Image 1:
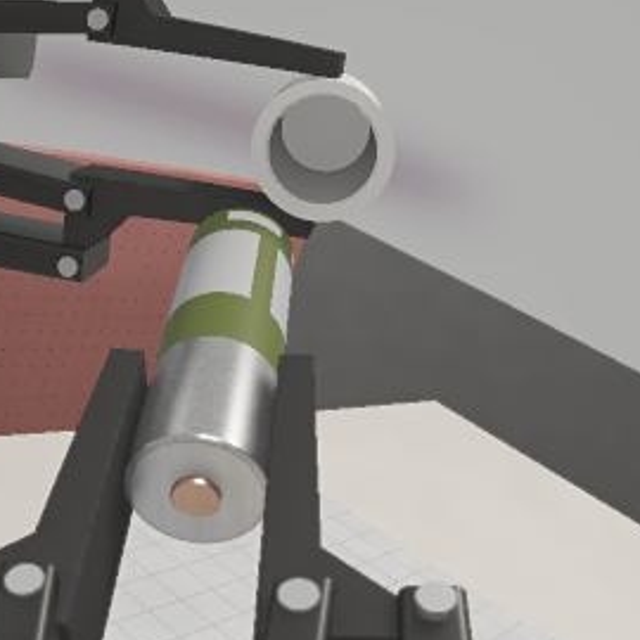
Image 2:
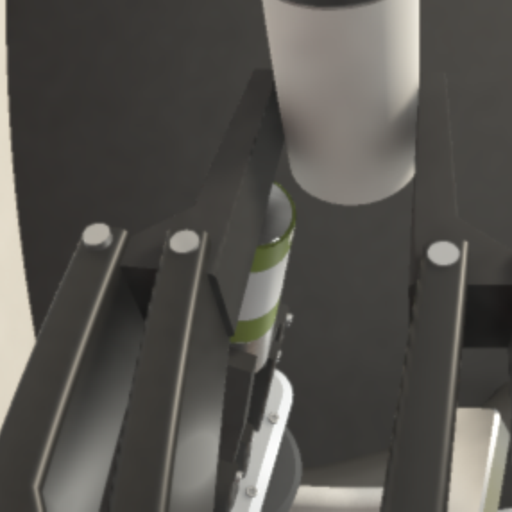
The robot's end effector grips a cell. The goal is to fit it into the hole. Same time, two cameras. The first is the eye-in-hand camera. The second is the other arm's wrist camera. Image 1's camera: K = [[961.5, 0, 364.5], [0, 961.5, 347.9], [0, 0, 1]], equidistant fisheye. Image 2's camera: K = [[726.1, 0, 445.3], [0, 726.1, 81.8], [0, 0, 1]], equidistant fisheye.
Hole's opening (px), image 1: (322, 151)
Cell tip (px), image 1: (241, 254)
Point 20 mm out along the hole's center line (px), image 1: (320, 164)
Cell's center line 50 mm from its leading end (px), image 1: (212, 407)
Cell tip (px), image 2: (249, 209)
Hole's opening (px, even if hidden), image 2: (354, 155)
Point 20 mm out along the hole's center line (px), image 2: (360, 213)
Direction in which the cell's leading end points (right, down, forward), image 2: [0.28, -0.71, -0.64]
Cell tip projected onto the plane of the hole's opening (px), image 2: (245, 194)
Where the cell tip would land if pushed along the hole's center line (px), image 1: (243, 248)
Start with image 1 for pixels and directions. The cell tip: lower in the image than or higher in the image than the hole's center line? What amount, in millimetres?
Lower, 20 mm
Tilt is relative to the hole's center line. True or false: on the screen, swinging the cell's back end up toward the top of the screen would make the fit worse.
False
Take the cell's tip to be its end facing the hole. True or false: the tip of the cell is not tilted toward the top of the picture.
False
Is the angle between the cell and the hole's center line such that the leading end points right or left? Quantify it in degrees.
Right, 1°
